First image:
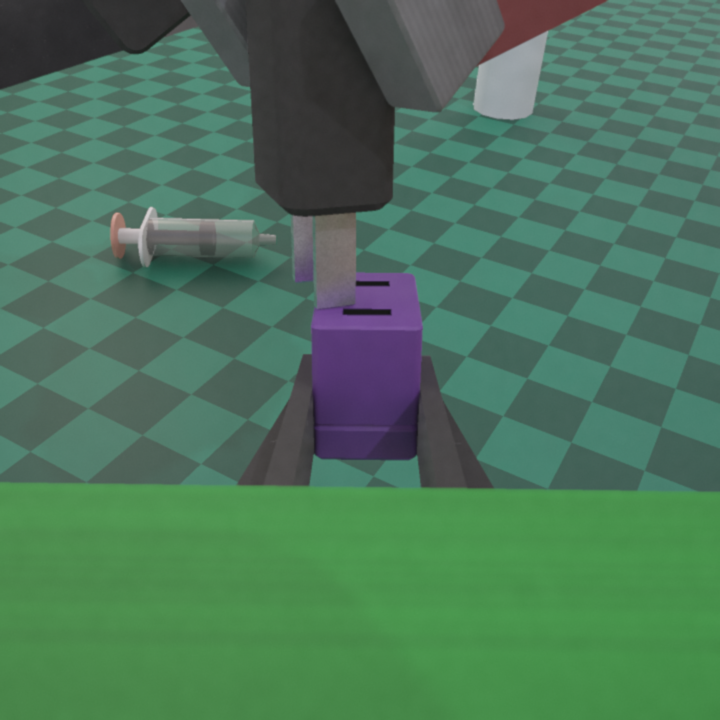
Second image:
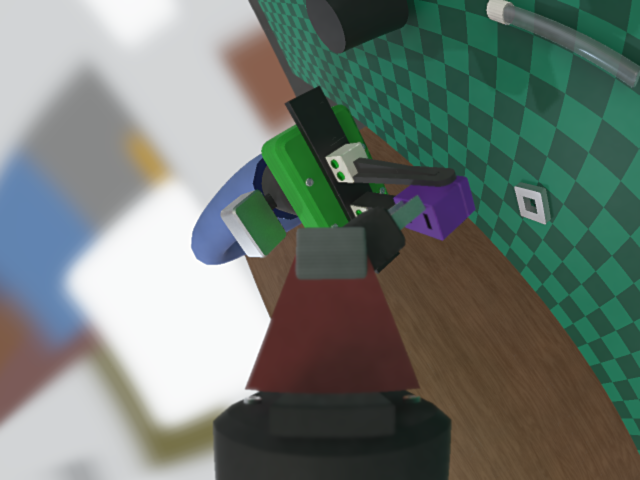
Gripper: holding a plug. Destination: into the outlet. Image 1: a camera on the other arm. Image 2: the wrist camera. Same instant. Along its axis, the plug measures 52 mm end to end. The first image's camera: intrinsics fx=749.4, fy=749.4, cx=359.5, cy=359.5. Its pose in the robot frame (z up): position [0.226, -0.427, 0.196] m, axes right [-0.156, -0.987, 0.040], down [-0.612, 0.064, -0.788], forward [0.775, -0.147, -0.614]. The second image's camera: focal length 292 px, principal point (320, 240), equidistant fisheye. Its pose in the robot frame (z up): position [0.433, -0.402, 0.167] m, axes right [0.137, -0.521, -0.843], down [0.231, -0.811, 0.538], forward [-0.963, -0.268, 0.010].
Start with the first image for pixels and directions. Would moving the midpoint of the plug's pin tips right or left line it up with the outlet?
right
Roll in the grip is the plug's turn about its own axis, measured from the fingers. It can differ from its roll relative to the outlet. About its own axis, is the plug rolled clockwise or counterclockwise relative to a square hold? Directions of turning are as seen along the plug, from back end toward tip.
clockwise
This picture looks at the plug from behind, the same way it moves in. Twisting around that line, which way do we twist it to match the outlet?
Clockwise.
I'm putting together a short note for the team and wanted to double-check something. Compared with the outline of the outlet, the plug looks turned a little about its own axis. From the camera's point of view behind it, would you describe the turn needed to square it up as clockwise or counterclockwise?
Clockwise
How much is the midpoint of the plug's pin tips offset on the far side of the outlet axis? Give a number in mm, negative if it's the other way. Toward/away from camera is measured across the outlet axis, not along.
1.4
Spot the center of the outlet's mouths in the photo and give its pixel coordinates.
(367, 297)
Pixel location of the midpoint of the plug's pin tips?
(322, 293)
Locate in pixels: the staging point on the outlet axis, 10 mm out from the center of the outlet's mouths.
(367, 237)
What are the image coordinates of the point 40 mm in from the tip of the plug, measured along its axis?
(318, 25)
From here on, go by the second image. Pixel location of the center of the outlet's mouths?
(417, 218)
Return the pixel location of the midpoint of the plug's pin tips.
(413, 204)
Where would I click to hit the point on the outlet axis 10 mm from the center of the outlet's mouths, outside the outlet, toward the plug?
(400, 232)
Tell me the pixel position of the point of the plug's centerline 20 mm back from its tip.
(376, 232)
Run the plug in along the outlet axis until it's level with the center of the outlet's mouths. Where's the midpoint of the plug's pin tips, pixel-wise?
(413, 204)
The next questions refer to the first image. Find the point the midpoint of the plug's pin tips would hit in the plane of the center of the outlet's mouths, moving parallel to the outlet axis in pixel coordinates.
(323, 294)
